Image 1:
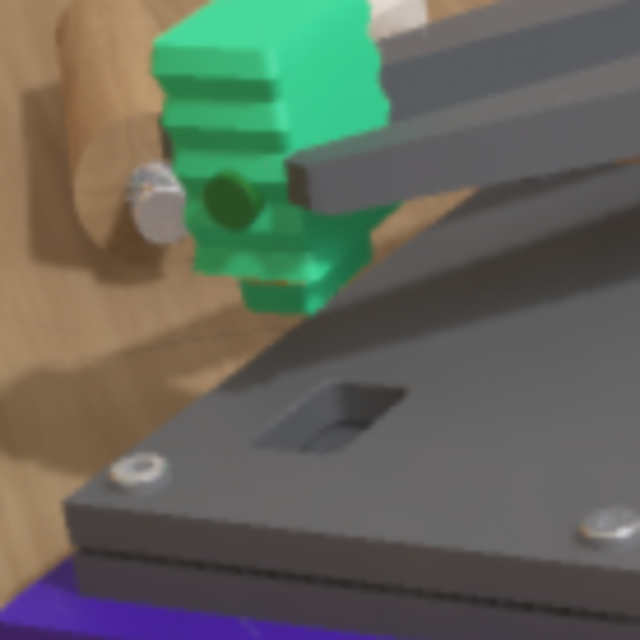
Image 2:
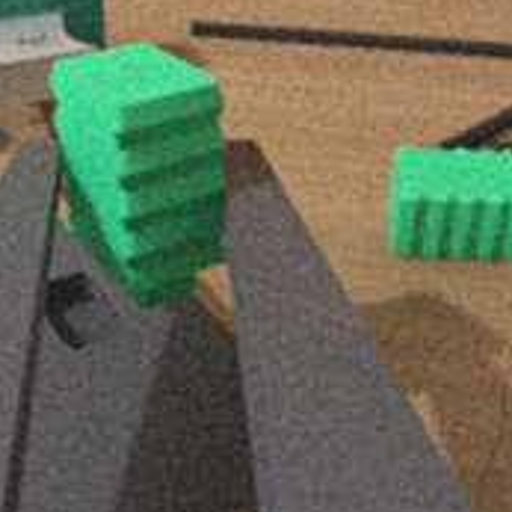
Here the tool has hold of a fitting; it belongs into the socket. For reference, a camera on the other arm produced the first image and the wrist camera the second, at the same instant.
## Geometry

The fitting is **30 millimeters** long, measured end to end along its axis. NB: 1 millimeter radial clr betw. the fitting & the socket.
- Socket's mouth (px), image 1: (331, 415)
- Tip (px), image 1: (310, 284)
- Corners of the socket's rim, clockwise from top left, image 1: (245, 445), (328, 378), (414, 387), (334, 454)
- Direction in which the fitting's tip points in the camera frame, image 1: [0.09, 0.88, 0.47]
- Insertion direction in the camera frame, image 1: [0.06, 0.91, 0.41]
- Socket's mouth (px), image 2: (79, 307)
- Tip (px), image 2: (145, 276)
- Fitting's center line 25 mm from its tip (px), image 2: (134, 107)
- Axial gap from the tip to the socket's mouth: 10 mm
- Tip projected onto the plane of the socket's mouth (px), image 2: (147, 330)
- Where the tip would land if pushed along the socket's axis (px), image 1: (324, 373)

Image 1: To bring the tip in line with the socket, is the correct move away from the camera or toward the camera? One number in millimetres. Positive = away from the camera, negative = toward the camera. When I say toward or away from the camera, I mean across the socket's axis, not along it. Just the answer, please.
-11

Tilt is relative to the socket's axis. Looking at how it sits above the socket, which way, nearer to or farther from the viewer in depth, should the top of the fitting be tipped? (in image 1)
Away from the viewer

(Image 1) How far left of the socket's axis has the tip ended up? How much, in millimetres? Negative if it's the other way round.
0

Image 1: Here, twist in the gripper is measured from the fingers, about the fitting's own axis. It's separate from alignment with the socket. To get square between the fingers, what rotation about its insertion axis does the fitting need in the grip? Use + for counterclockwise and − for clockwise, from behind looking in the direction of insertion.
-27°
